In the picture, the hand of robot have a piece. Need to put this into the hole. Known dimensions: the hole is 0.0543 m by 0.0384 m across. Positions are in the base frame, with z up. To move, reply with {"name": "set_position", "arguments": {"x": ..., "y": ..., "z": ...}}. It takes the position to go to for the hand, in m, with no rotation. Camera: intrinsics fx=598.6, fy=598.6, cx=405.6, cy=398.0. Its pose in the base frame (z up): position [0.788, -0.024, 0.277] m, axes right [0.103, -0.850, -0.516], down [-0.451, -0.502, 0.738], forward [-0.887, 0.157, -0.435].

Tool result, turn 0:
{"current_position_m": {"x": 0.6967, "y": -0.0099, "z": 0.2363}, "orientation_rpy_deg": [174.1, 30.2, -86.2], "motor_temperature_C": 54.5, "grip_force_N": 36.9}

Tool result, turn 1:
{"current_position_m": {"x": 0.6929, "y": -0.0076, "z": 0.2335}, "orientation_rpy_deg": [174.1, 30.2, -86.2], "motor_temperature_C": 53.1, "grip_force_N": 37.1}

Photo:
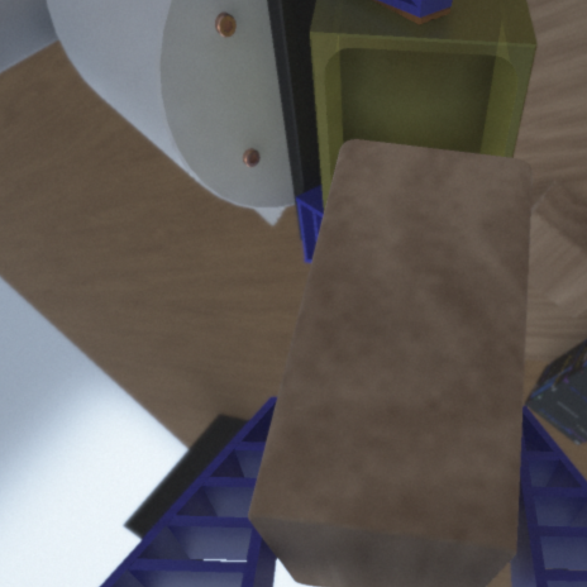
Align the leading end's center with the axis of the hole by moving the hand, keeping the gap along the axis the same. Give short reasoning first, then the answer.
Now at {"x": 0.6929, "y": -0.0076, "z": 0.2335}
Move by {"x": -0.0003, "y": 0.0022, "z": 0.0013}
x: 0.6929 - 0.0003 = 0.6926
y: -0.0076 + 0.0022 = -0.0054
z: 0.2335 + 0.0013 = 0.2348
Answer: {"name": "set_position", "arguments": {"x": 0.6926, "y": -0.0054, "z": 0.2348}}
